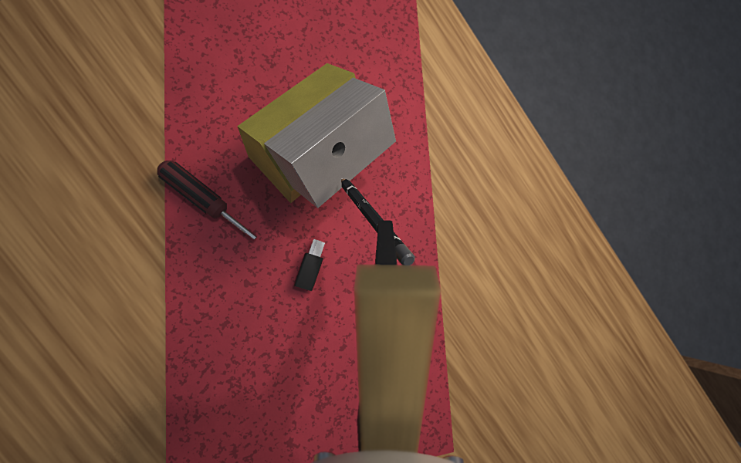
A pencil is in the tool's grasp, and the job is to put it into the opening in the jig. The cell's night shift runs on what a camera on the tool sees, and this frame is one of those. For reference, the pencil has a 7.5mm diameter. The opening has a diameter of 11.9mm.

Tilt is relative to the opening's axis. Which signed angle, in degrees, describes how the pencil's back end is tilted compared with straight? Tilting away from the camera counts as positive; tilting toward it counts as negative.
-22°
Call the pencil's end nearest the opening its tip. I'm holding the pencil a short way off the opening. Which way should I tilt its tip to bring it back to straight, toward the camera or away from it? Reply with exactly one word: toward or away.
toward
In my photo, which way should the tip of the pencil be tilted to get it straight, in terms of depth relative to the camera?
Toward the camera
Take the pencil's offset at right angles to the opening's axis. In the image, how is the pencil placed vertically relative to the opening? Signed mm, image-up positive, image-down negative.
-16 mm
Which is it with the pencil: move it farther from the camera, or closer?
Move it closer to the camera, 12 mm.
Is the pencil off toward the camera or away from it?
away
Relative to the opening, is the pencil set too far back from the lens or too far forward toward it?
Too far back from the lens, 12 mm.
